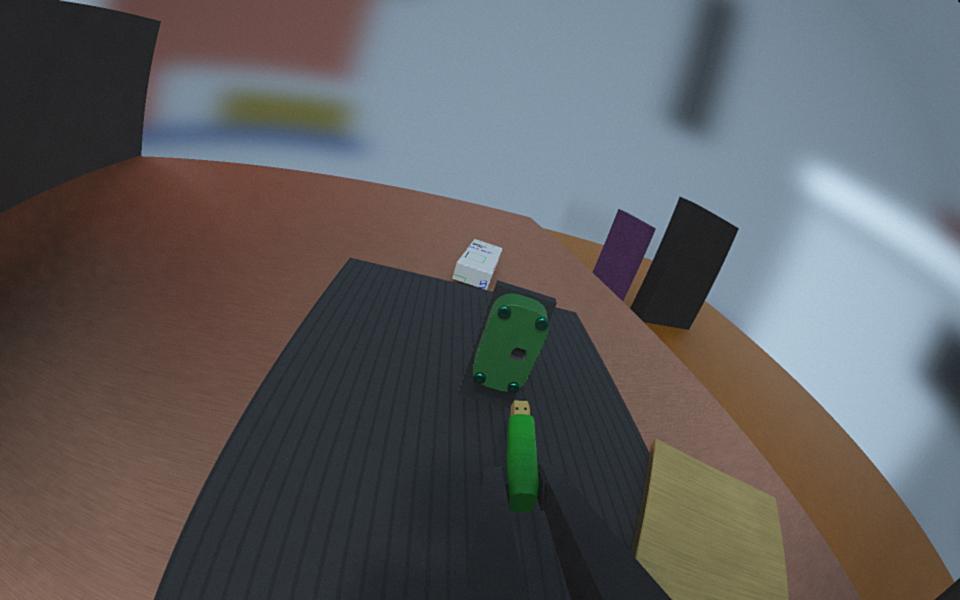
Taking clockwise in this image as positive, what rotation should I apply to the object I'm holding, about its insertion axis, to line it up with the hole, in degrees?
+16°

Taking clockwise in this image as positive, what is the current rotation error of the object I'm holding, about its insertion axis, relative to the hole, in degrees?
-16°

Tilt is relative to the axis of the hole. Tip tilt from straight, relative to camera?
4° away from the camera.

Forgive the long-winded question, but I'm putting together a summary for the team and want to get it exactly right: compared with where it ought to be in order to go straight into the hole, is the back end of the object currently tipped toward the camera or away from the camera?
Toward
